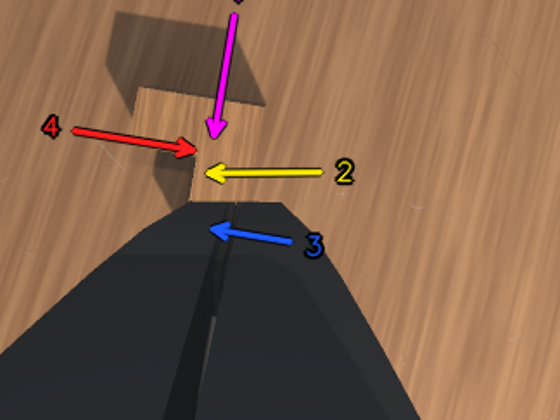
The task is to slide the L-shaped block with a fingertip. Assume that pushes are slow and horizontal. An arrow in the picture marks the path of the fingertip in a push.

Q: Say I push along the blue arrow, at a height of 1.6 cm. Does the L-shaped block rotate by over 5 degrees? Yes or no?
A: Yes
